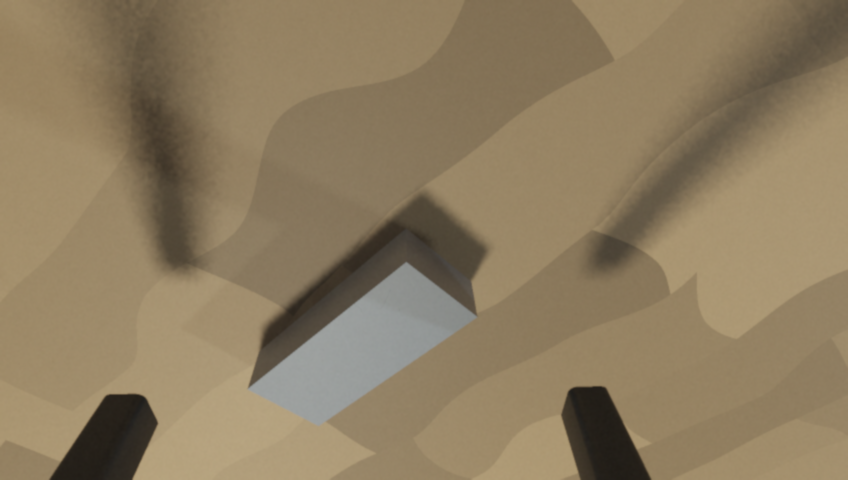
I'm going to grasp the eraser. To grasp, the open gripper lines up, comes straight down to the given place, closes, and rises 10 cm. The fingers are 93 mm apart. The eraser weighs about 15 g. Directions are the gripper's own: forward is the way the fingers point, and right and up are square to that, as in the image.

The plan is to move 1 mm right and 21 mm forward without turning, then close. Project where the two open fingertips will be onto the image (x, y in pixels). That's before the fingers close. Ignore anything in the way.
(187, 339) and (545, 335)

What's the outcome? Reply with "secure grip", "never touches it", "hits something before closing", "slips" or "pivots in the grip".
secure grip

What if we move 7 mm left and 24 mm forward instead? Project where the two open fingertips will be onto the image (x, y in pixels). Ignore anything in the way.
(162, 333) and (516, 329)

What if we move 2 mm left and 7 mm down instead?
(155, 430) and (552, 422)
